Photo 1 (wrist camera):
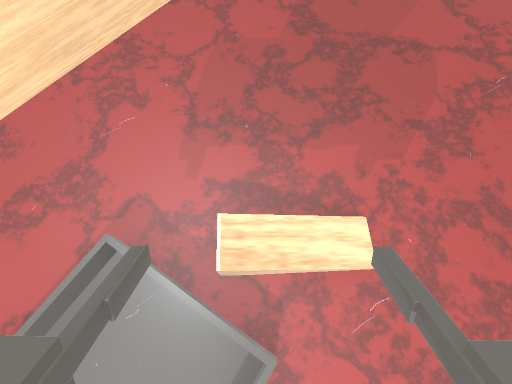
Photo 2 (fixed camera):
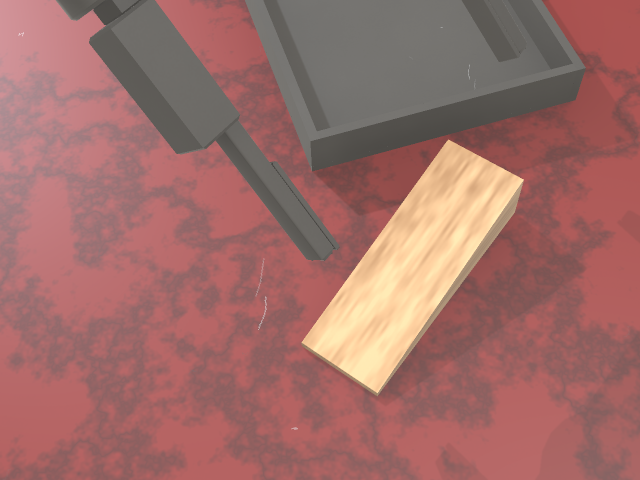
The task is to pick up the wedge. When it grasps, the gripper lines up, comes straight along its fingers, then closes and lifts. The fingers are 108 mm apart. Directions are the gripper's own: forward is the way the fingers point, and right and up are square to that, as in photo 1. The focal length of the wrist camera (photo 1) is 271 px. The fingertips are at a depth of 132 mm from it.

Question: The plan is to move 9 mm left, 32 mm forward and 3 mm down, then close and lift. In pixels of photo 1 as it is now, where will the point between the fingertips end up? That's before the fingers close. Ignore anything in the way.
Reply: (245, 228)

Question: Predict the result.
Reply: It slips out of the fingers as they lift.

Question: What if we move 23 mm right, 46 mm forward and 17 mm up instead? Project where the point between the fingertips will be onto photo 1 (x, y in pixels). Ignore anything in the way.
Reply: (298, 188)

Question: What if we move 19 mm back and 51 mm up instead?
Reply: (260, 160)
